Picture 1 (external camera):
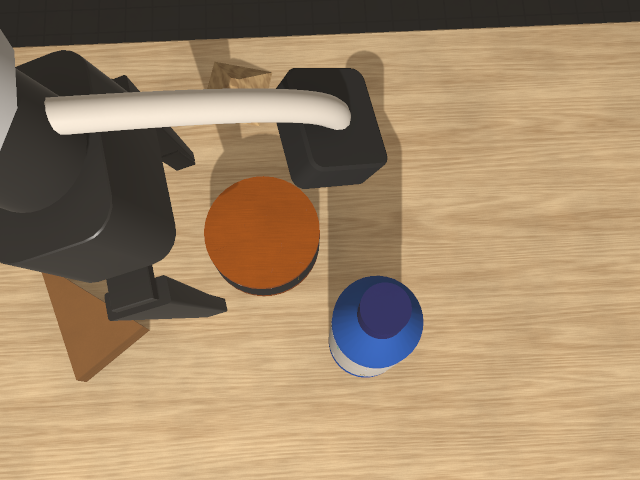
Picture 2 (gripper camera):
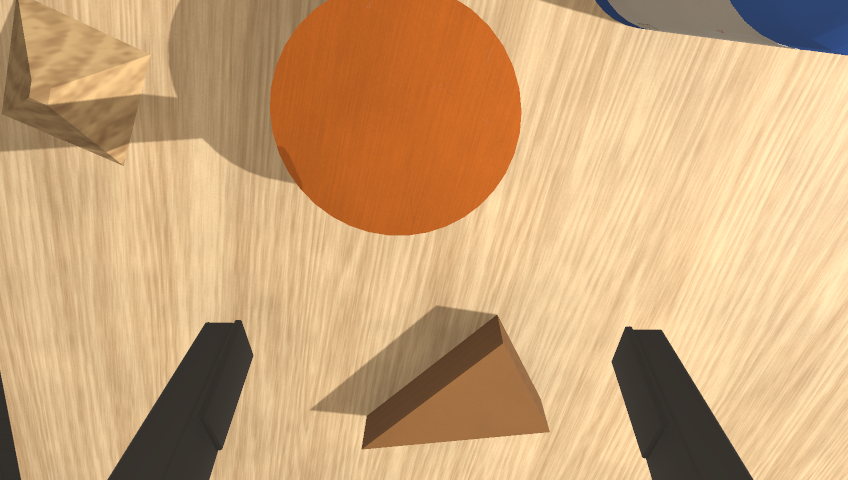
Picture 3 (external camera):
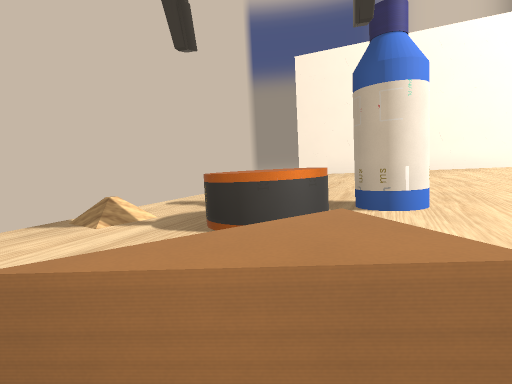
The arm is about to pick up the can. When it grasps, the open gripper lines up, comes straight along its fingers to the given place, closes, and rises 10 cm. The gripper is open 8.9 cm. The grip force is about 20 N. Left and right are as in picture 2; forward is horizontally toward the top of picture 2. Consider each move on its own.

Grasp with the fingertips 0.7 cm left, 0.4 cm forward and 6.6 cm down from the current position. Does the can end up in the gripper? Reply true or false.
false

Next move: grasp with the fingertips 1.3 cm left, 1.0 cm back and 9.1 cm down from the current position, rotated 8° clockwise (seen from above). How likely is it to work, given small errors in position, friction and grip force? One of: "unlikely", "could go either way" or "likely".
unlikely

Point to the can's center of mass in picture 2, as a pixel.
(398, 111)

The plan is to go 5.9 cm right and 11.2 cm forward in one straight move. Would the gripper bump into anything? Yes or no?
Yes

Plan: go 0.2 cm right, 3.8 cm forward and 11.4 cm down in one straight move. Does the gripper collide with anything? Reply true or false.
true
